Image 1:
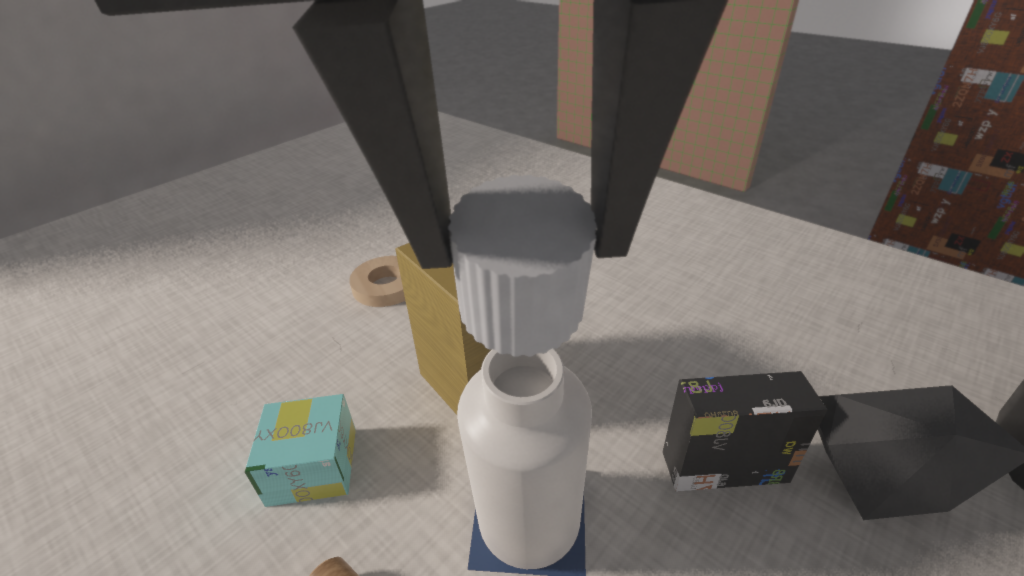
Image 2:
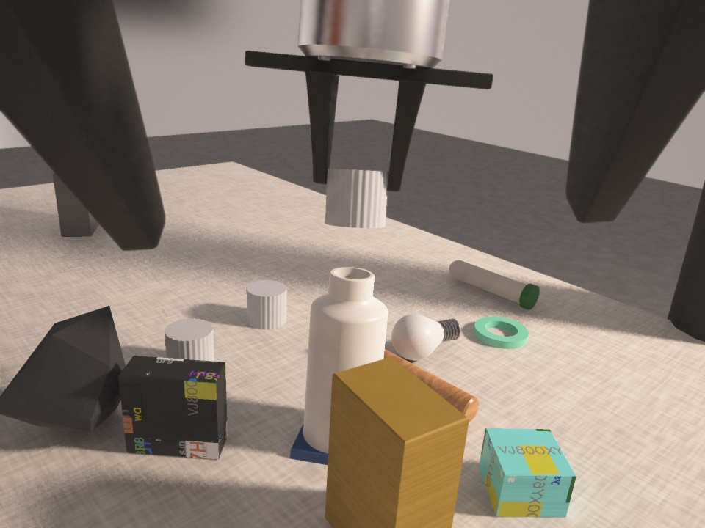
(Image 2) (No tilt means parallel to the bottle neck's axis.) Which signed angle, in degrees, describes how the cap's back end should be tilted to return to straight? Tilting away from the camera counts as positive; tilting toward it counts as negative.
-7.0°

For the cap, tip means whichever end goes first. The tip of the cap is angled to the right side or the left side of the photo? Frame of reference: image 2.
It is angled to the right side.

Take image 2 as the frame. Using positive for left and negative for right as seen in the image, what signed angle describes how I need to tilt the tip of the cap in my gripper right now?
1.6°

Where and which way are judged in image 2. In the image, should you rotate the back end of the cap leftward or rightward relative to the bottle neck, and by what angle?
Rightward, 1.6°
